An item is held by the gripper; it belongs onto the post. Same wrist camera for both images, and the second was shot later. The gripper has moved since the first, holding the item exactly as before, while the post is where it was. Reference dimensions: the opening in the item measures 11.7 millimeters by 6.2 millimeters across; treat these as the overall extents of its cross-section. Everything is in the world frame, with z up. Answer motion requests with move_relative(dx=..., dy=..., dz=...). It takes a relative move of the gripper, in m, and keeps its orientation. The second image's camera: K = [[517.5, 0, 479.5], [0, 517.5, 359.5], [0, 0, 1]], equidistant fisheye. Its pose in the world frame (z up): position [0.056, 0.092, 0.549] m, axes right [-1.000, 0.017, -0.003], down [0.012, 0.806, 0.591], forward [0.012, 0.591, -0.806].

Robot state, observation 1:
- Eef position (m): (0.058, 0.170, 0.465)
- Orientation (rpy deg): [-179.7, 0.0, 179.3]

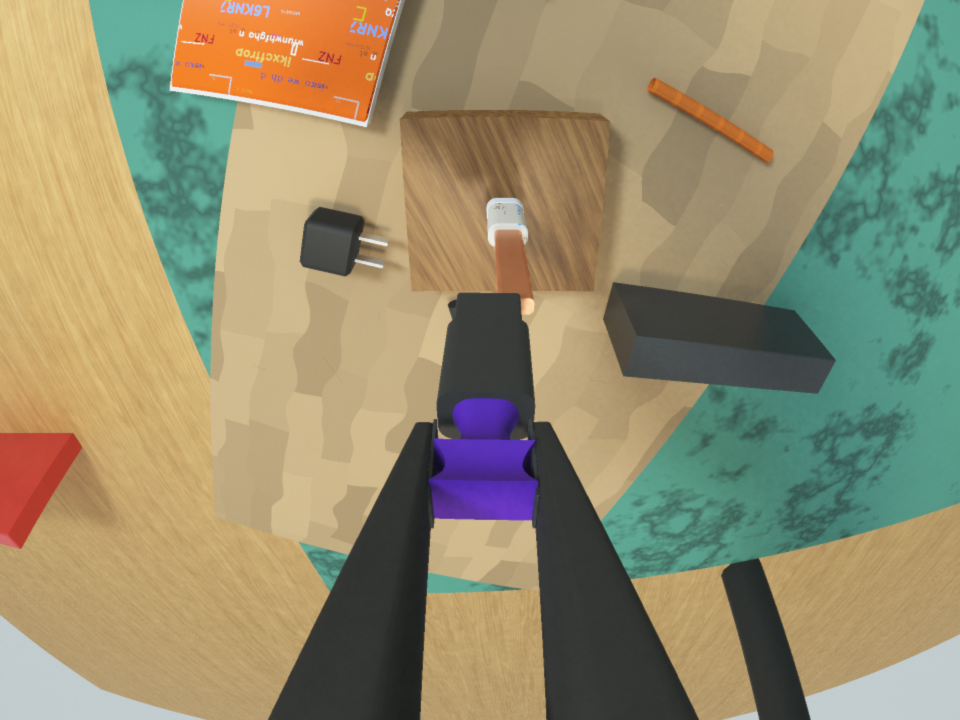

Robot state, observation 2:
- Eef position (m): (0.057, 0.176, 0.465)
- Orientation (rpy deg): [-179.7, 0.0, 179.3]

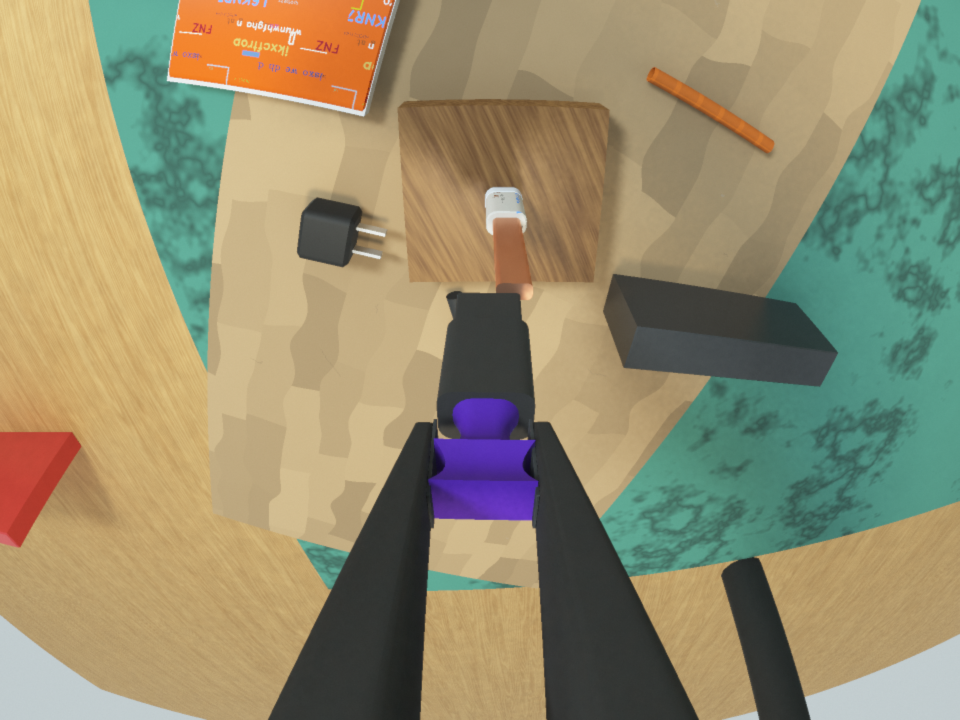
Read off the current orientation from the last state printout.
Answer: [-179.7, 0.0, 179.3]
